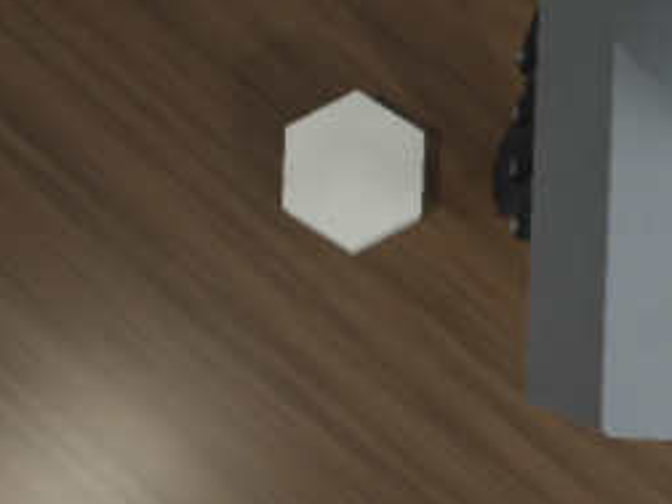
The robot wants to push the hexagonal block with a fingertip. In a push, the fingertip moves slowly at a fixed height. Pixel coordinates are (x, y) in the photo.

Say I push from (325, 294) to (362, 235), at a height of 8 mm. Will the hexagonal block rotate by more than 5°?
Yes
